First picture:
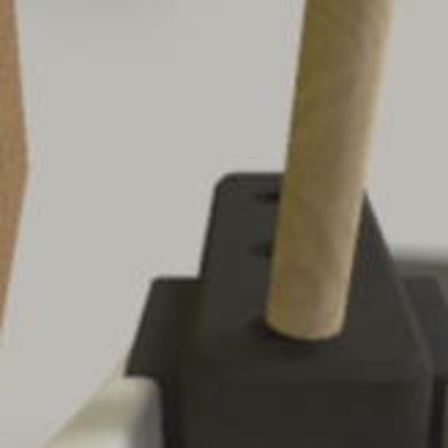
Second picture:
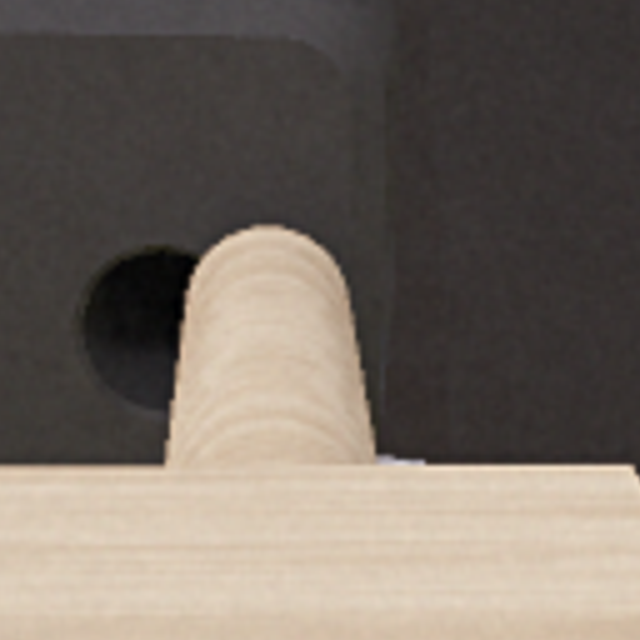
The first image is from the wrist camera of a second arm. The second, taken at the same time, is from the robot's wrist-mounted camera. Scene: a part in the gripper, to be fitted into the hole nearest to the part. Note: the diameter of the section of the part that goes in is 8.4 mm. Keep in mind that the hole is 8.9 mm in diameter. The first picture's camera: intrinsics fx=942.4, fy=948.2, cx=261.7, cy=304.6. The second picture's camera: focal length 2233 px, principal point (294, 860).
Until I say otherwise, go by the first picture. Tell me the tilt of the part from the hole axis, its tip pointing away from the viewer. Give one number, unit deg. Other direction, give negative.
4.7
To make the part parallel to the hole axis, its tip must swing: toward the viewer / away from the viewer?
toward
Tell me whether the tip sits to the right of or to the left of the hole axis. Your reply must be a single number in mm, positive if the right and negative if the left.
2.7
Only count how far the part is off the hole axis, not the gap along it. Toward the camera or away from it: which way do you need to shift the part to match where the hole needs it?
Away
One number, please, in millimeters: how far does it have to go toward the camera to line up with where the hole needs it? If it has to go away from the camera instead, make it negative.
-5.7 mm
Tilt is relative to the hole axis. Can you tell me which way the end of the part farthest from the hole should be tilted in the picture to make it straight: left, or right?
Left
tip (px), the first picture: (303, 320)
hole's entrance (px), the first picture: (280, 324)
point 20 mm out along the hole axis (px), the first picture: (281, 156)
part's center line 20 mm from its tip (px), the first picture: (328, 145)
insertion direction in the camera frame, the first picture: [0.00, 0.93, 0.37]
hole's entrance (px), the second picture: (163, 335)
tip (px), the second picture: (267, 310)
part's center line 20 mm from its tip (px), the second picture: (270, 410)
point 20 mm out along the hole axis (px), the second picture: (111, 481)
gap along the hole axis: 3.0 mm
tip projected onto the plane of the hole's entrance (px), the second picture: (272, 292)
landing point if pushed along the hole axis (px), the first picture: (303, 344)
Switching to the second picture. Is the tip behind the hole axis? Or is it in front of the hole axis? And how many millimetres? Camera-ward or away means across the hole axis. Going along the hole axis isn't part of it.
4.1 mm in front
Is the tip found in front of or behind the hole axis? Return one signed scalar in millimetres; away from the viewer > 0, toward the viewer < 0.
-4.1
